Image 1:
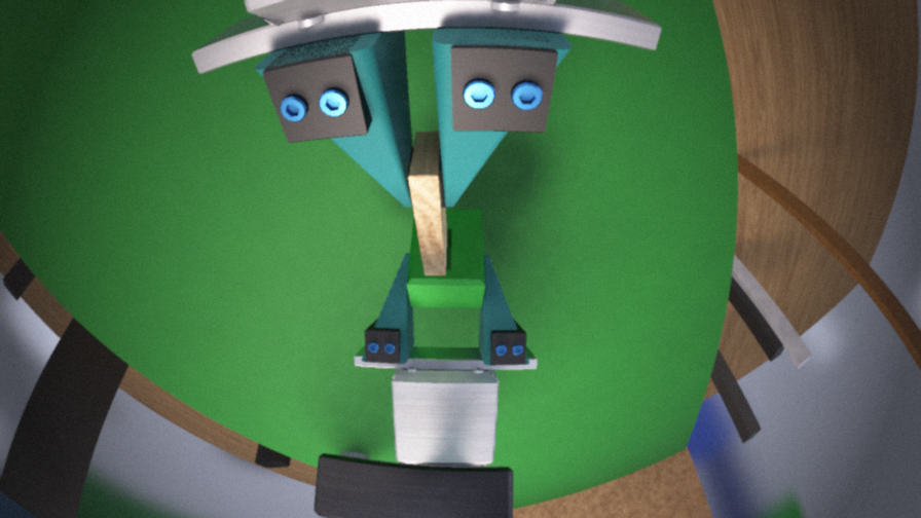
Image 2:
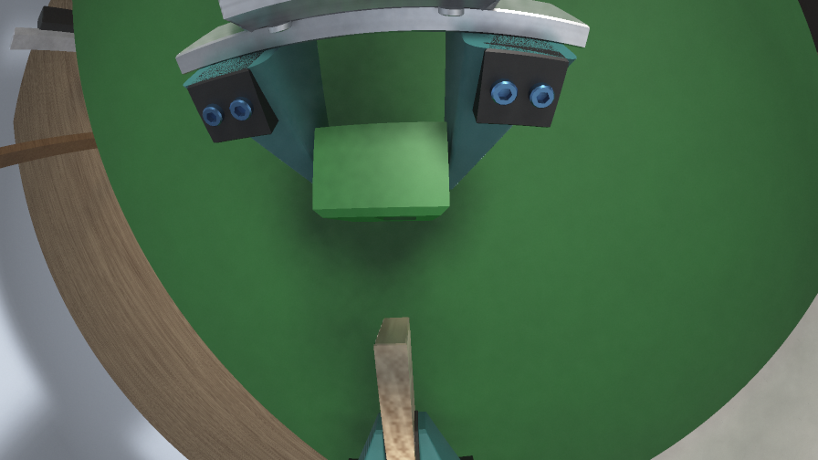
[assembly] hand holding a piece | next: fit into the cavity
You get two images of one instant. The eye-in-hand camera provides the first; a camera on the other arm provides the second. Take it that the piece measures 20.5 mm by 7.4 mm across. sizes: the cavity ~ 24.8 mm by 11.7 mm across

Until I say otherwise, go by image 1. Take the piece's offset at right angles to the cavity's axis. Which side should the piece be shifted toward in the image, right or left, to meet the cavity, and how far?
Right, 1.3 mm
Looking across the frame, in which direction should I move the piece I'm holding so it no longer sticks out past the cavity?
To the right.
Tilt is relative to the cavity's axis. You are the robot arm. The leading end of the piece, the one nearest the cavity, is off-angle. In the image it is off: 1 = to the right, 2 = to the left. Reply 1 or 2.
1
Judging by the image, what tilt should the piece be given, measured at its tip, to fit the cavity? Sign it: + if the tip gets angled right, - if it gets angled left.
-2°
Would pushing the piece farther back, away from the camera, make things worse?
No
